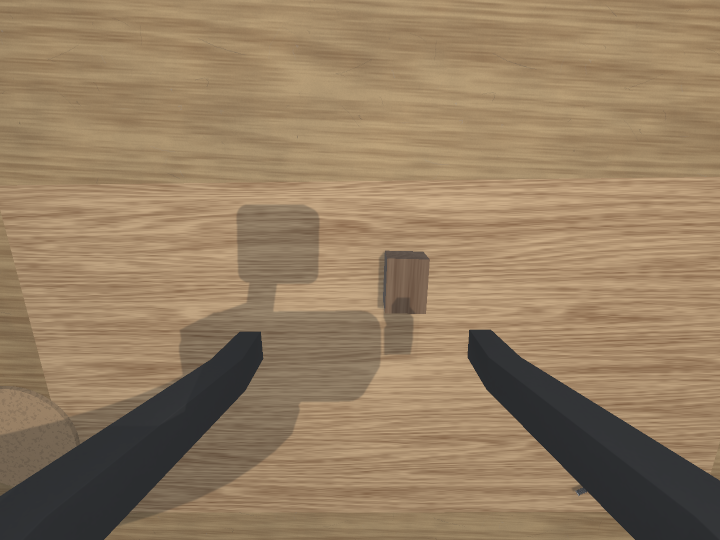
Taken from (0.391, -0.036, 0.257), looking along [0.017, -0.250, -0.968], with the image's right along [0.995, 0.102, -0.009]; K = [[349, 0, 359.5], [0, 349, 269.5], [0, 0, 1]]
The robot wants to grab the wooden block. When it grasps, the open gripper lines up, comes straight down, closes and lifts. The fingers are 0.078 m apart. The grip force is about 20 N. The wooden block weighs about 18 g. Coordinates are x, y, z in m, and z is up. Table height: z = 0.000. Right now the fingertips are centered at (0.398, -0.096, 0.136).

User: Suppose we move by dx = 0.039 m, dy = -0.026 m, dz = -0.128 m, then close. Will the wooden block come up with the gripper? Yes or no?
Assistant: Yes
